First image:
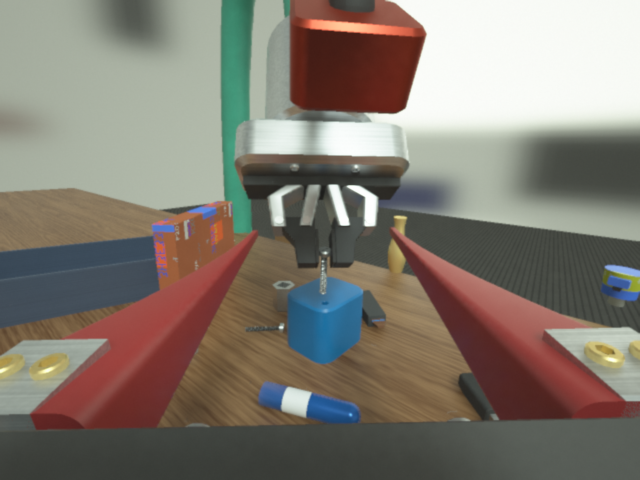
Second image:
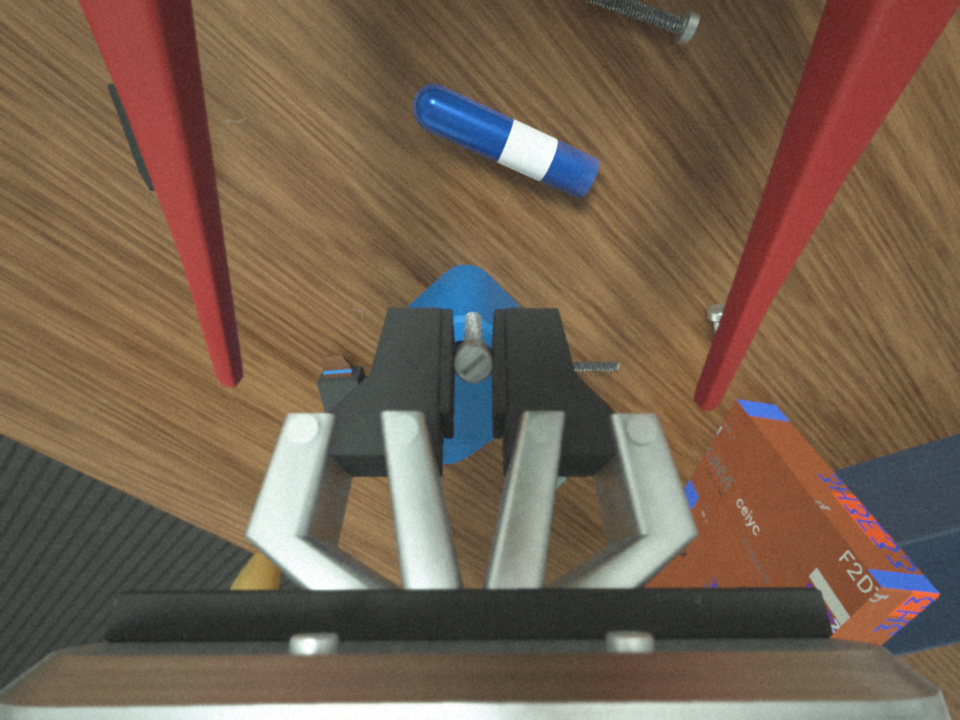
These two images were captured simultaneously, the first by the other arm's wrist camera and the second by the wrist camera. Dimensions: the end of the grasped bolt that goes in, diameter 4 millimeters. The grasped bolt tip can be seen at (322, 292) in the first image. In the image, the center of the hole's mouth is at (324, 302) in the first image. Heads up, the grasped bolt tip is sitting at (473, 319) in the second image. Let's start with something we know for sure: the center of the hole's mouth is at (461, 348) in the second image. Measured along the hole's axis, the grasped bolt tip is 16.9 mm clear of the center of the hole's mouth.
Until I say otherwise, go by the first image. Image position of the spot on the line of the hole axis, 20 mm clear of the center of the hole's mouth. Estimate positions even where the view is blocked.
(325, 275)
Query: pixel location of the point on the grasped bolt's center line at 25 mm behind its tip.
(324, 257)
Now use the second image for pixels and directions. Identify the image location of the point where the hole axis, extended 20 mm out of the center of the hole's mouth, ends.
(459, 389)
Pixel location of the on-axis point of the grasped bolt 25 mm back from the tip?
(473, 355)
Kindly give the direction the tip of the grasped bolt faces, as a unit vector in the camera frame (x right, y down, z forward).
[-0.01, -0.35, 0.94]
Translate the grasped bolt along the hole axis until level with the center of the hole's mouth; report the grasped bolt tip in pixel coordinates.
(473, 290)
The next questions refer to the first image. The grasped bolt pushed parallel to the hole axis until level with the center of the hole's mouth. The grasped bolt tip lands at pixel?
(322, 317)
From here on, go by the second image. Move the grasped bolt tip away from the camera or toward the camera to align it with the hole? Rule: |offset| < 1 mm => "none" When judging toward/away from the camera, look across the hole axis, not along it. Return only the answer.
Away
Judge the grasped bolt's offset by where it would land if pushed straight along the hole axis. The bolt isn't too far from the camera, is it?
No, it isn't.
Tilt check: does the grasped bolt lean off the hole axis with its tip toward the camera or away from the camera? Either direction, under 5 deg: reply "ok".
Away
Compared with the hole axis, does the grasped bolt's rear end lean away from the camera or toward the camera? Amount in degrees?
Toward, 11.5 deg
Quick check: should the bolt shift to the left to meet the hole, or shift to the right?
It should shift to the left.
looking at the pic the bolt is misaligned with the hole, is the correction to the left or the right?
to the left
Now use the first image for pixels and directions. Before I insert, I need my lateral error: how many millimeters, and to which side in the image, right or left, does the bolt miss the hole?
1.5 mm, left
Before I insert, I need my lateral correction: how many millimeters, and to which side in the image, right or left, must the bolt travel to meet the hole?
1.5 mm, right
